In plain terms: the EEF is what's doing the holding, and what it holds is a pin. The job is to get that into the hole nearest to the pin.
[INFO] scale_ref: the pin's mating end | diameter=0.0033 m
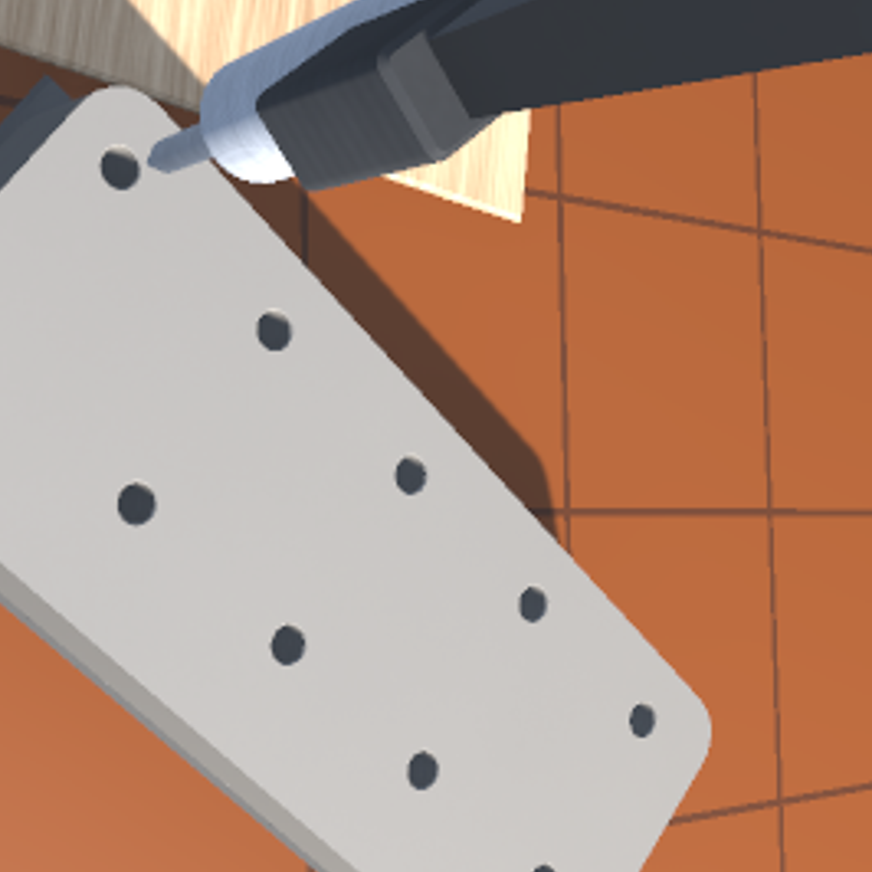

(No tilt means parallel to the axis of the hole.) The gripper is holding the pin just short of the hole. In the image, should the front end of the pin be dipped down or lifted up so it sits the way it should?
up
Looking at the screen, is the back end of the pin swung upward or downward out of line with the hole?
upward
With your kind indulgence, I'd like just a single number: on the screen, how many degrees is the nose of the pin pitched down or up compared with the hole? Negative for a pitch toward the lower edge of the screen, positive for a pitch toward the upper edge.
-2°
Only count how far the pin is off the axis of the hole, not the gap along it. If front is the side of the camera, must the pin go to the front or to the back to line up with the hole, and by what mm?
To the back, 1.8 mm.
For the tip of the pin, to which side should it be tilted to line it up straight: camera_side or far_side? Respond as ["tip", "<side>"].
["tip", "camera_side"]
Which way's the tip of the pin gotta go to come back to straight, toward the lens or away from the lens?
Toward
